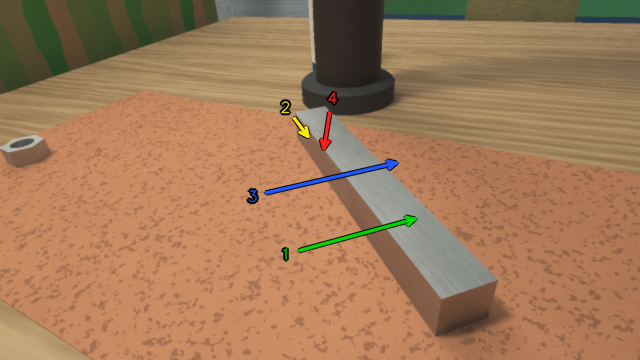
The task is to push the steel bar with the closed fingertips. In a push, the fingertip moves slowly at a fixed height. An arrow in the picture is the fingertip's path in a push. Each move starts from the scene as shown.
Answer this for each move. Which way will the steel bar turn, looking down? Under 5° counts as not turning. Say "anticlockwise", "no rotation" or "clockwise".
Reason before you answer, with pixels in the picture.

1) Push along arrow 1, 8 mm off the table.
Center of mass: [361, 183]
Path: [299, 250] to [414, 219]
Looking along the push, its line passes 38 mm right of the center of mass.
Pushing on the right turns it counterclockwise.
Answer: anticlockwise

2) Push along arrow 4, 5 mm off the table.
Center of mass: [361, 183]
Path: [329, 112] to [323, 148]
Looking along the push, its line passes 27 mm right of the center of mass.
Pushing on the right turns it counterclockwise.
Answer: anticlockwise
